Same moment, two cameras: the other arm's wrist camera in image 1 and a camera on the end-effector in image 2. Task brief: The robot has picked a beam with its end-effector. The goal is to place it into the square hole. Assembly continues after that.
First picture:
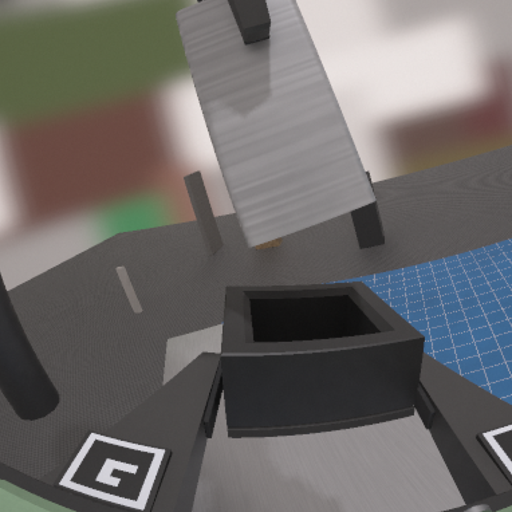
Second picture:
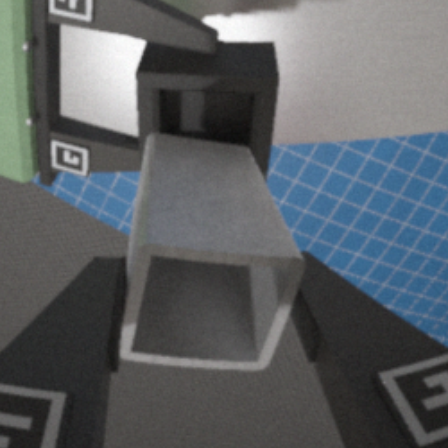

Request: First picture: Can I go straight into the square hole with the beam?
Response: No. Tilt the beam's rear end 21° to the right and 4° nearer to the camera, pivoting on its leading end. Twist it 10° anticlockwise, as seen from its rear end. Shift the beam 2.5 mm further from the camera. Then guide it straight in.
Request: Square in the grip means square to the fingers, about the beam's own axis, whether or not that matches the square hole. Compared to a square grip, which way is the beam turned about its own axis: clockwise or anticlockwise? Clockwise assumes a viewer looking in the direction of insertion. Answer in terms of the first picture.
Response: clockwise
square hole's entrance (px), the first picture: (309, 310)
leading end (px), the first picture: (311, 220)
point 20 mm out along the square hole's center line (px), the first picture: (310, 240)
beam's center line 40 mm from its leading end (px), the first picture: (259, 77)
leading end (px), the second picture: (190, 186)
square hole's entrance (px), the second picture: (205, 133)
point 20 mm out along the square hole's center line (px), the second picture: (200, 173)
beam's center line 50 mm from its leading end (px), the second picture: (204, 287)
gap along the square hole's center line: 25.9 mm
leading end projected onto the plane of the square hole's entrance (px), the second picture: (197, 132)
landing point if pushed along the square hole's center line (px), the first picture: (310, 314)
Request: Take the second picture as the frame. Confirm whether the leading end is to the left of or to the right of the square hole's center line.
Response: left
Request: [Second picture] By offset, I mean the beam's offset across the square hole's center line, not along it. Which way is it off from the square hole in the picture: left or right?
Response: Left
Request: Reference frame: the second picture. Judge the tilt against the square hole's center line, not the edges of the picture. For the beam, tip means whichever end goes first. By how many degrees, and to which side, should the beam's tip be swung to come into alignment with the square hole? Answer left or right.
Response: 7 degrees, right
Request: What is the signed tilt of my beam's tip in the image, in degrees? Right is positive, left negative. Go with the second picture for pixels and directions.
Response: -7°
